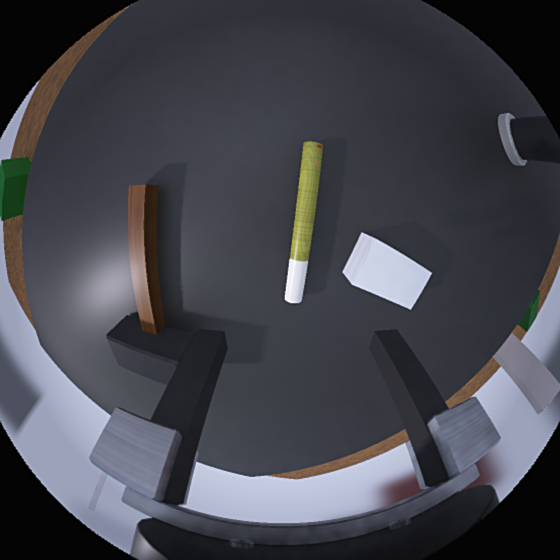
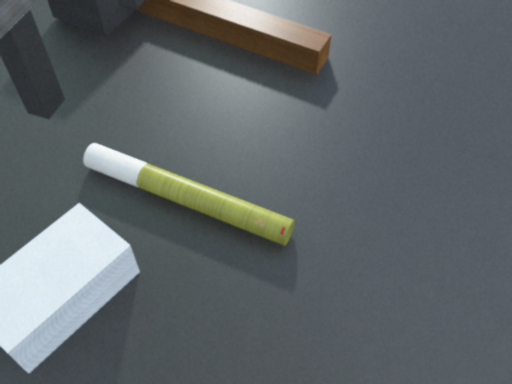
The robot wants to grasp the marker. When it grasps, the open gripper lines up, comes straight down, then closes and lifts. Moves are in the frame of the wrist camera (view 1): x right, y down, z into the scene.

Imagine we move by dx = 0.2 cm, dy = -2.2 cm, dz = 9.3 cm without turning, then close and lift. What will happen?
It's held firmly, and lifts cleanly.

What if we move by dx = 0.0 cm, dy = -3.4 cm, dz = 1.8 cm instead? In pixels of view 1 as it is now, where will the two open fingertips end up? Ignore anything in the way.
(234, 270) and (359, 273)

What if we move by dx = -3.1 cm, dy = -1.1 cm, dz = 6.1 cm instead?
(210, 301) and (300, 303)

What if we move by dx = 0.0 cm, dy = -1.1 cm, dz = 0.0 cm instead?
(225, 317) and (372, 318)

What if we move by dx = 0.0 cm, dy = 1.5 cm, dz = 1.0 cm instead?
(233, 358) and (360, 358)

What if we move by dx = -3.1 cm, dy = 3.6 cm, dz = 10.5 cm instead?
(226, 341) and (295, 343)

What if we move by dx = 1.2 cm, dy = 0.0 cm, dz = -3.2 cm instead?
(237, 368) and (428, 355)

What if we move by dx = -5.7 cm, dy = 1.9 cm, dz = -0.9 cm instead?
(133, 364) and (257, 386)

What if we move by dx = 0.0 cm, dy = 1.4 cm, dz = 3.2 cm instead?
(240, 344) and (348, 345)
